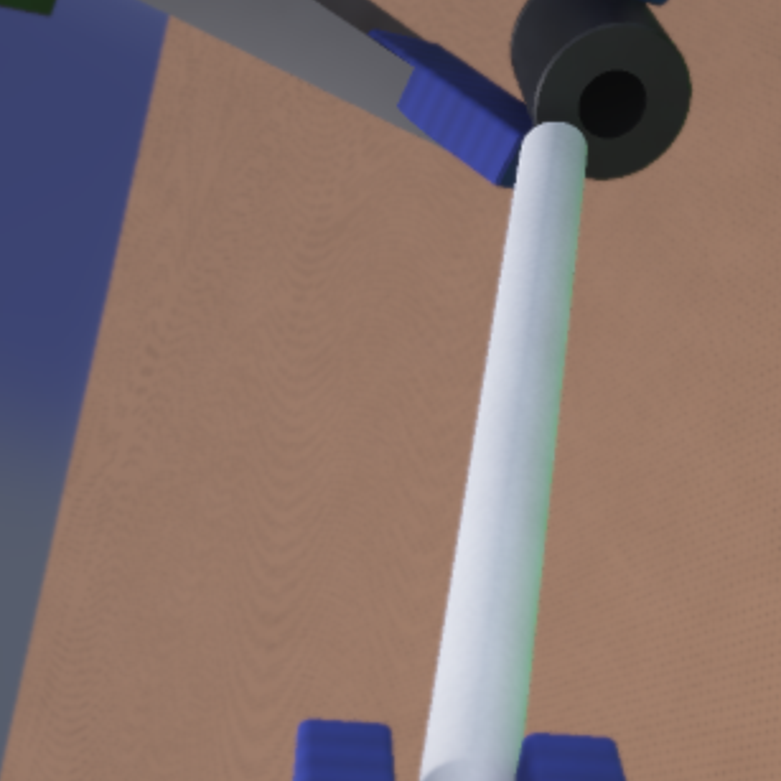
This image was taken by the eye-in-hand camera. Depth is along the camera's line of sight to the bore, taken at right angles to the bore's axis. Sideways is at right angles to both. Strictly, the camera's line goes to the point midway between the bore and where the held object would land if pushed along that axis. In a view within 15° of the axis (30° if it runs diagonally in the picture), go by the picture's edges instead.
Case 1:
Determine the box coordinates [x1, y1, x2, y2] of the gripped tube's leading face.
[521, 121, 587, 179]

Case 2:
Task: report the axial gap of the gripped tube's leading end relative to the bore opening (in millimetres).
1 mm

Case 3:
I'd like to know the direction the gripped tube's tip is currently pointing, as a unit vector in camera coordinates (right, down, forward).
[0.21, -0.75, 0.63]

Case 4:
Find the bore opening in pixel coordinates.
x=612, y=104

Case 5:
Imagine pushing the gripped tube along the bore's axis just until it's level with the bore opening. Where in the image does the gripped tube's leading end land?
x=552, y=147

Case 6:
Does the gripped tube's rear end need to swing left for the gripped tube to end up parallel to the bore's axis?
no

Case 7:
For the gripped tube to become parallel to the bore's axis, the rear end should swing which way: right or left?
right

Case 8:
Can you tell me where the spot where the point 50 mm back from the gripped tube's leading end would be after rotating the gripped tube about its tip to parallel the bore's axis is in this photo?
x=618, y=316

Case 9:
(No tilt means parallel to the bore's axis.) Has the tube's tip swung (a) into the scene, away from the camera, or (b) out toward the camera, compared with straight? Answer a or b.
b

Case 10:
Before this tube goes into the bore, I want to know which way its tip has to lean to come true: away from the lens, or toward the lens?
Away from the lens

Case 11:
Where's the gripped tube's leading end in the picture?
x=554, y=151

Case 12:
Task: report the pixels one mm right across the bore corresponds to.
8.4

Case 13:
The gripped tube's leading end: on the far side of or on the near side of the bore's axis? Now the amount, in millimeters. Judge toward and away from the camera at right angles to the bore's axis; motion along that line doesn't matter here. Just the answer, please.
far side, 1 mm

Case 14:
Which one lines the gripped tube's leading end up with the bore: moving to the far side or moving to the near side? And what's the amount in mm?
near side, 1 mm
